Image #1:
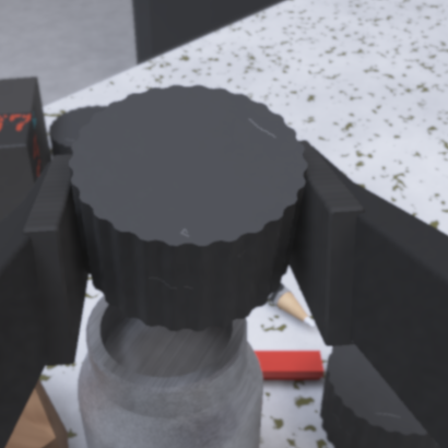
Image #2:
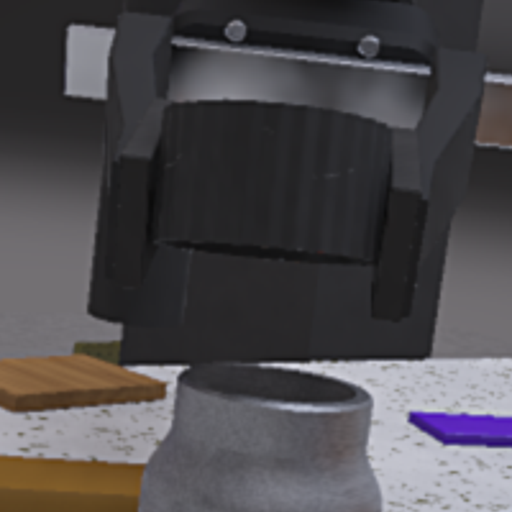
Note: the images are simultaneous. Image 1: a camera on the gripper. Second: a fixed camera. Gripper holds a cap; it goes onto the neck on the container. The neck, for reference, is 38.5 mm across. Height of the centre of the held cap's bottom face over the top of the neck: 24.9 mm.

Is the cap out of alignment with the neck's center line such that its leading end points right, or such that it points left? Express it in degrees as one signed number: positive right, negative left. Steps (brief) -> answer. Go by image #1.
Leading end at (186, 243)
20 mm back along its center line: (187, 176)
If it were straight, that would be at (183, 165)
The difference has a component of 3.4 px right
At about 5.14 px/mm, that's 3.4 / 5.14 = 0.7 mm
Its back end leans asin(0.7 / 20) = 2° that way, so its leading end points left
Final answer: -2
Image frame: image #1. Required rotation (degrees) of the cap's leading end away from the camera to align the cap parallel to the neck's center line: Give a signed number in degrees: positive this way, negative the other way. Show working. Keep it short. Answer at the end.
If it were straight, the cap would be seen about 49° from end-on
It's seen about 40° from end-on
Its back end leans 49 - 40 = 9° towards the camera, so its leading end points away from the camera
Final answer: -9
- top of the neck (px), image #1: (166, 323)
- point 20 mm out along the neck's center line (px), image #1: (162, 260)
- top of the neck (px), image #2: (275, 383)
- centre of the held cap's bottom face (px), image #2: (264, 253)
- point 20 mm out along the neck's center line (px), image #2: (288, 282)
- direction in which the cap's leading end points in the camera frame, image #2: [-0.10, 0.99, 0.01]
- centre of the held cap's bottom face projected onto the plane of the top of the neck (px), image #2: (248, 379)
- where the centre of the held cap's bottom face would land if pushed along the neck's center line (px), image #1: (188, 323)
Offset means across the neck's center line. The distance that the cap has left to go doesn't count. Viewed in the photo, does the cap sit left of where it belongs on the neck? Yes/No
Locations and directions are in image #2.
Yes
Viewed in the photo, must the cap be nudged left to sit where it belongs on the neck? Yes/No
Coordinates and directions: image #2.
No
